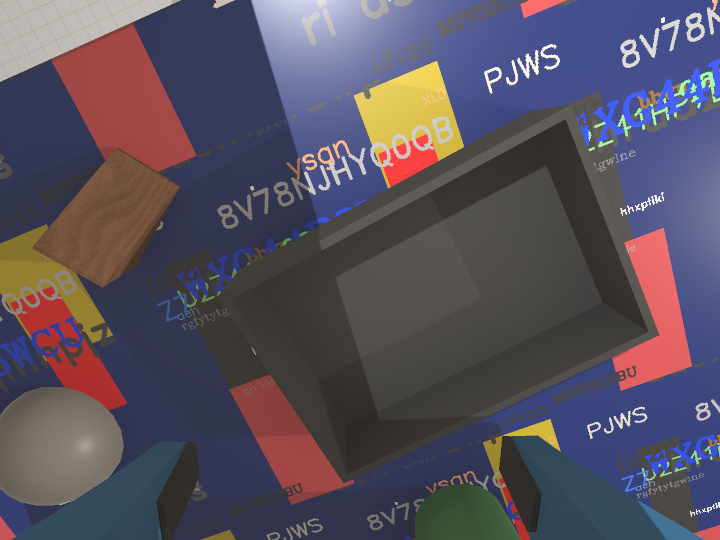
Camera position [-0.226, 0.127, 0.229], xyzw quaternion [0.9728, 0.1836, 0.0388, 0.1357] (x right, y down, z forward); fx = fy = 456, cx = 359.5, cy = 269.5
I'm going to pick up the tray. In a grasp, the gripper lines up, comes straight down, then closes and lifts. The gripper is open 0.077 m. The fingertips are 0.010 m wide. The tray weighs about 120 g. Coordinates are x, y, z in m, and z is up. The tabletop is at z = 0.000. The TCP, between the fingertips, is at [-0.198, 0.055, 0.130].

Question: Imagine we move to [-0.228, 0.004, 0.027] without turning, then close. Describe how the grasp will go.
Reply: It's held firmly, and lifts cleanly.
